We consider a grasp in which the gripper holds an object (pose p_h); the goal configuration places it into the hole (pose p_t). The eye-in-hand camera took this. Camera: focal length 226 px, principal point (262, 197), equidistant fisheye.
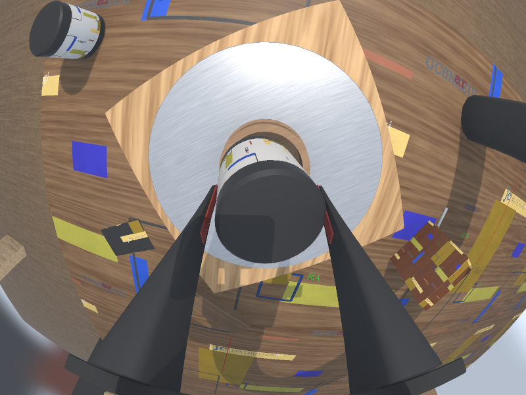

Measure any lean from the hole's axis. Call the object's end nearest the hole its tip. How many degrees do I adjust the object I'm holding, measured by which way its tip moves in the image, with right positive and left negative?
9°
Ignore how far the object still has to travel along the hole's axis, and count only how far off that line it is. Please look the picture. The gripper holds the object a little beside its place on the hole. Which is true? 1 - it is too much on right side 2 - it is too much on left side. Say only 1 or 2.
2
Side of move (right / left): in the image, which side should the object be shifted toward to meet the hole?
Right
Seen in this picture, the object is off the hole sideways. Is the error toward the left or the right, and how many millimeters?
Toward the left, 5 mm
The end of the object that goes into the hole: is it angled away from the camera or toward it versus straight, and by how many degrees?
Toward the camera, 4°
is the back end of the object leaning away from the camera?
yes
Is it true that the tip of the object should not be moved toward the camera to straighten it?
Yes
